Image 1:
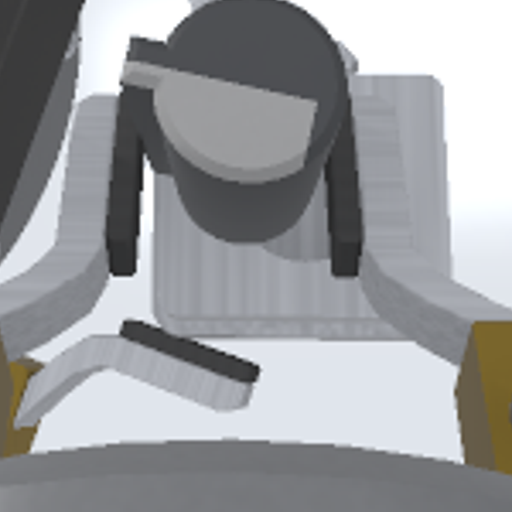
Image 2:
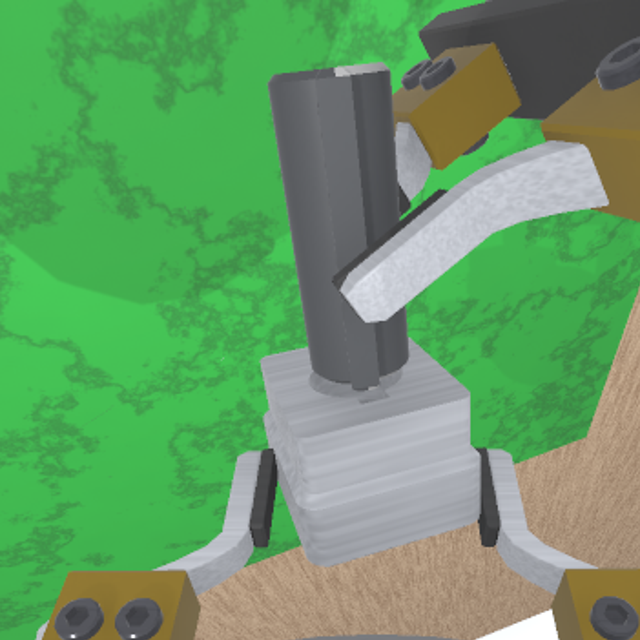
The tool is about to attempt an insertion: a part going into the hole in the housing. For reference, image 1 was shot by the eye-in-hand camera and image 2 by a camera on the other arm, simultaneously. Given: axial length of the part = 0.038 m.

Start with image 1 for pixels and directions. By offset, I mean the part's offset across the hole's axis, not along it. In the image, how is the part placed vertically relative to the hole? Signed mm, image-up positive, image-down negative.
+0.8 mm

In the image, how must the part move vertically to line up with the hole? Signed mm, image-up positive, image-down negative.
-0.8 mm

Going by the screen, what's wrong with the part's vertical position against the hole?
It's high

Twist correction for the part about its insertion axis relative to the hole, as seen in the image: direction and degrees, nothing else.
counterclockwise 13°

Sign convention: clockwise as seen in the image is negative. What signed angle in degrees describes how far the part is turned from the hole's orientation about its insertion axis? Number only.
-13

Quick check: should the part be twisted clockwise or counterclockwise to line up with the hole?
counterclockwise

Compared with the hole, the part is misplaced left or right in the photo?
Left

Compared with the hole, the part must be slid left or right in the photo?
Right

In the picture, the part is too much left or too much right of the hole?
Too much left
